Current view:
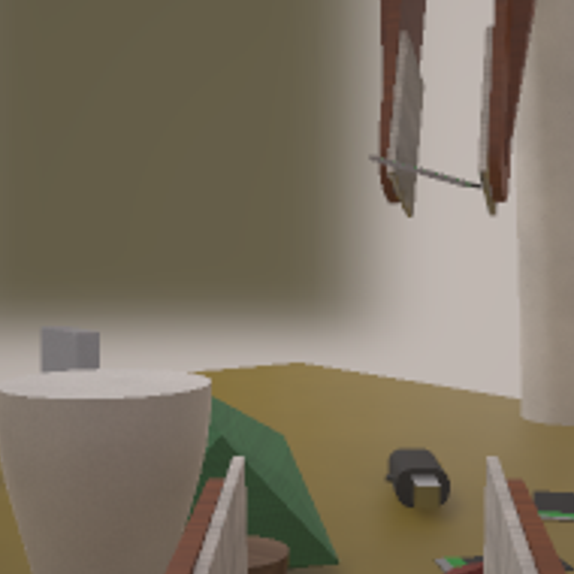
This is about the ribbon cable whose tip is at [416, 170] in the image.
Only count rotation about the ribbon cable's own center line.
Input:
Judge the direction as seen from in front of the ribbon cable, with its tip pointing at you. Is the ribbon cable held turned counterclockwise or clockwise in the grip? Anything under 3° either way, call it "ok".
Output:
Clockwise
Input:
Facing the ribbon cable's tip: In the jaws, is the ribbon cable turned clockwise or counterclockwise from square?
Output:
Clockwise
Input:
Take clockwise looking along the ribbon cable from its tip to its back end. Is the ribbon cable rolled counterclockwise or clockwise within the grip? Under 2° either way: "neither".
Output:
Clockwise
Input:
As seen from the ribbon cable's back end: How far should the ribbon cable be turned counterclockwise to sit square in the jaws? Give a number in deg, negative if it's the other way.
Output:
-16.9
